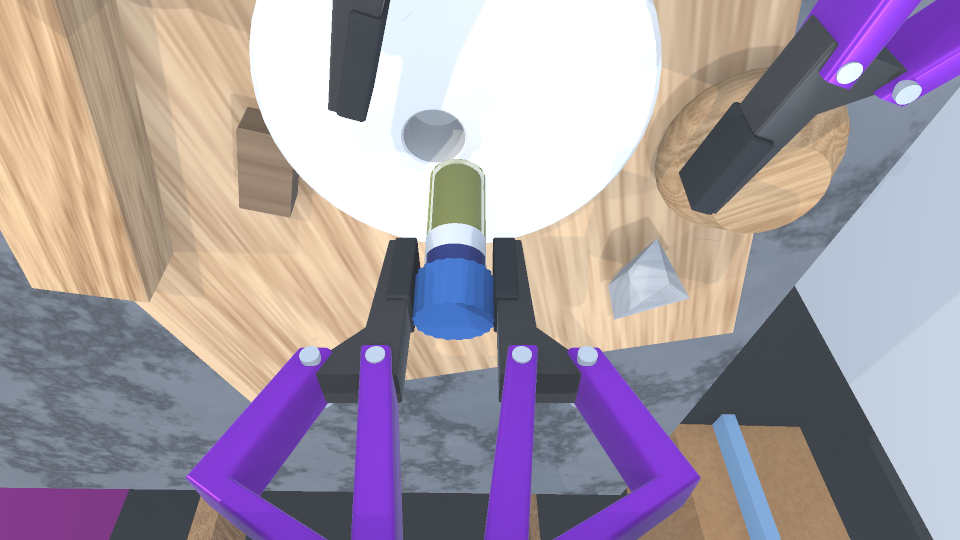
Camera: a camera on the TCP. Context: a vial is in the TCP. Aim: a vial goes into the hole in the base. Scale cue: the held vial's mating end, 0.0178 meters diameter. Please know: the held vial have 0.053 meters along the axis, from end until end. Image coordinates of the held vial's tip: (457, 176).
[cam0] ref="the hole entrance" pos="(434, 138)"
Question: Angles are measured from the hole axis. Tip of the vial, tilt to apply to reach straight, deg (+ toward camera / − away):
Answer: -9°

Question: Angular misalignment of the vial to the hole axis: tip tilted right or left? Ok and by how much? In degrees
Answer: 1 degree right

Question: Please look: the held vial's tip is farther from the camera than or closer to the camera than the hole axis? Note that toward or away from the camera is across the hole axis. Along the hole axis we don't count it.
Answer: farther

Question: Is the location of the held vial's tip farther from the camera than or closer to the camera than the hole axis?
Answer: farther

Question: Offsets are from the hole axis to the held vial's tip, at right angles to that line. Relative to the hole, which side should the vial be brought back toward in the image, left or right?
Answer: Left
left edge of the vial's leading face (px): (433, 175)
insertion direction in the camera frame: [-0.02, -0.74, 0.67]
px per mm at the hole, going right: 3.1
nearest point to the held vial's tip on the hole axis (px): (433, 159)
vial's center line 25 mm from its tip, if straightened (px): (457, 229)
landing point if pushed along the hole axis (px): (458, 155)
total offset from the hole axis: 10 mm
